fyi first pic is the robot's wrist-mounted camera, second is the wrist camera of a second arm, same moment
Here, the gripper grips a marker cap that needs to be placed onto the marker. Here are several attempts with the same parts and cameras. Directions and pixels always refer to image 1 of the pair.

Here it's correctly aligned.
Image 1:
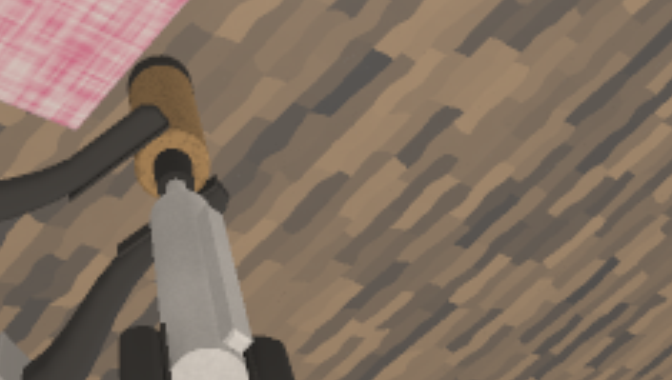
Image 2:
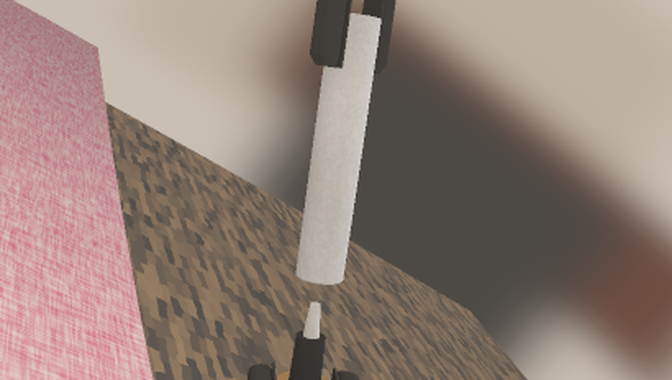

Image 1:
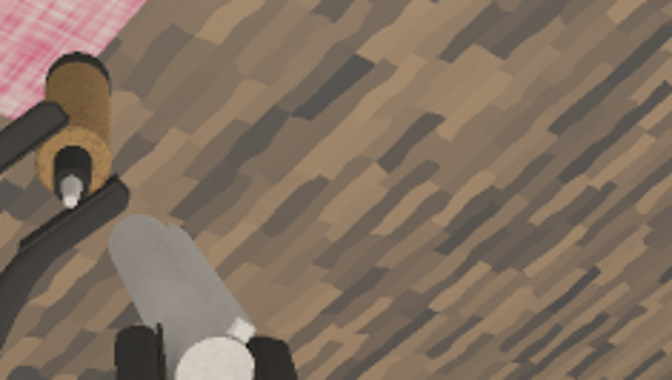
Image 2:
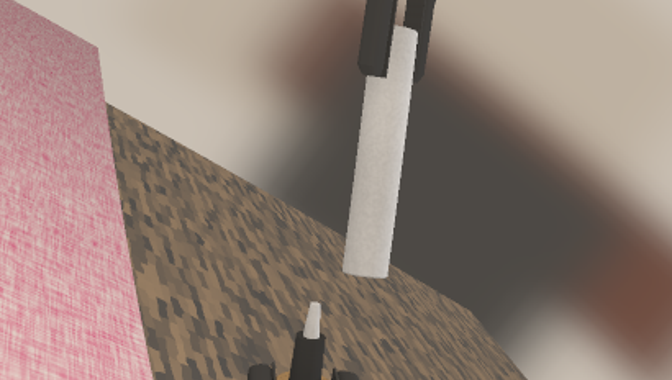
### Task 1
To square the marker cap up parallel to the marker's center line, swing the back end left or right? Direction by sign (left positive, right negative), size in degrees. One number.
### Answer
8
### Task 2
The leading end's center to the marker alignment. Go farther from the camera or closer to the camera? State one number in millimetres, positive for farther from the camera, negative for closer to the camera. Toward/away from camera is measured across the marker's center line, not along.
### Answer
-4.9
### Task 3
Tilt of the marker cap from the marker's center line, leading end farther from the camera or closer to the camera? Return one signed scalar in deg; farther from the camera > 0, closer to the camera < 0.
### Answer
6
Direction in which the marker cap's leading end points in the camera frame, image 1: [-0.25, -0.28, 0.93]

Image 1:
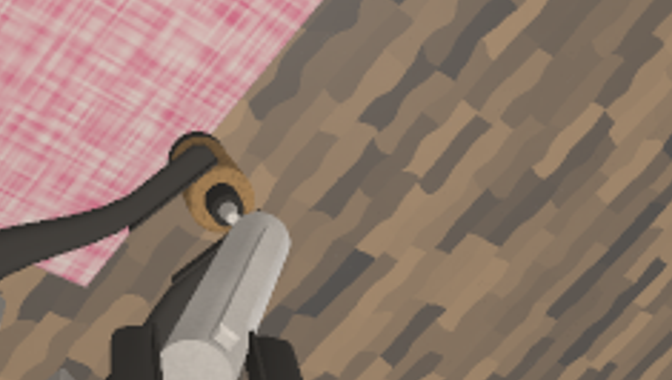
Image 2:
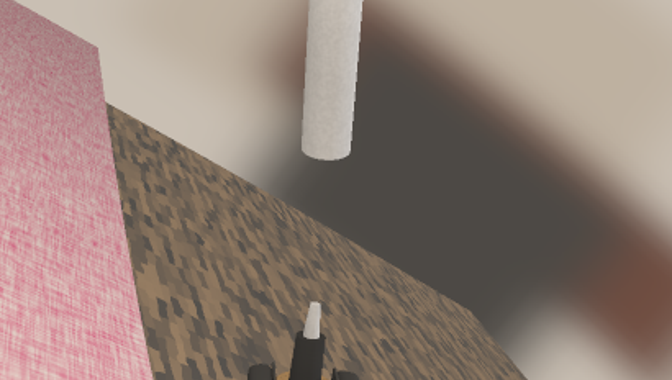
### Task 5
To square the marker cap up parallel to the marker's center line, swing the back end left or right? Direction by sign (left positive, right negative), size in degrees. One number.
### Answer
-17
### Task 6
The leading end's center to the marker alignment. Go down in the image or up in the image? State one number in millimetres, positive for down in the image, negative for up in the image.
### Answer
2.8
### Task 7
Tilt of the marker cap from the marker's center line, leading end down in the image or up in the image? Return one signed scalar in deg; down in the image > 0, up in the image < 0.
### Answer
-5
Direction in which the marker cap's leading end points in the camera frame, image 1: [0.16, -0.30, 0.94]

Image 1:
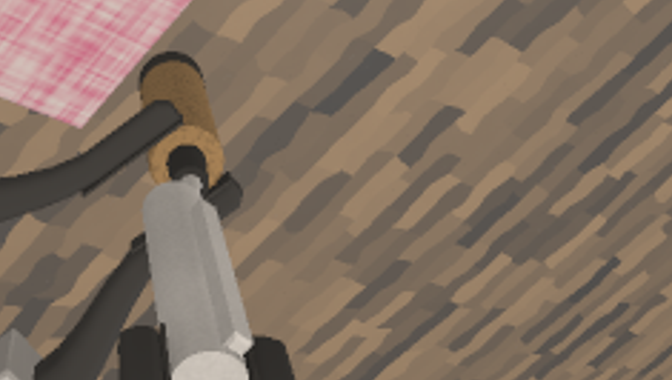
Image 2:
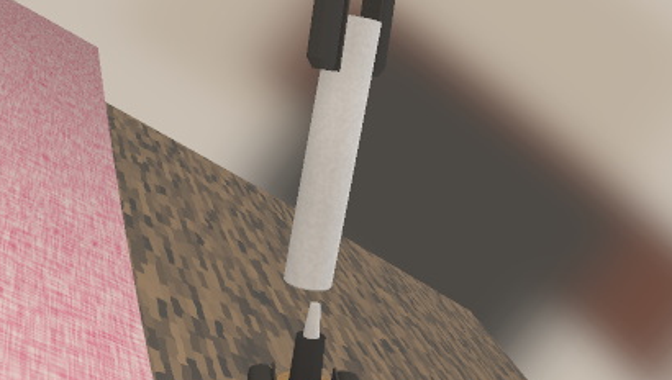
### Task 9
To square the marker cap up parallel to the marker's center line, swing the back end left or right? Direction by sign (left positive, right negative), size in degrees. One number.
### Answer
1
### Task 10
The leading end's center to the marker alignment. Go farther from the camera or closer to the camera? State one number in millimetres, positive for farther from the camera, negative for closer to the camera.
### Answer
1.1
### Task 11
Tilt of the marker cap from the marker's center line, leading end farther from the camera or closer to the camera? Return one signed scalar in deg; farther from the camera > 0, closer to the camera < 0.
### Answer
-2
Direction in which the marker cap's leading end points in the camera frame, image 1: [-0.13, -0.41, 0.90]
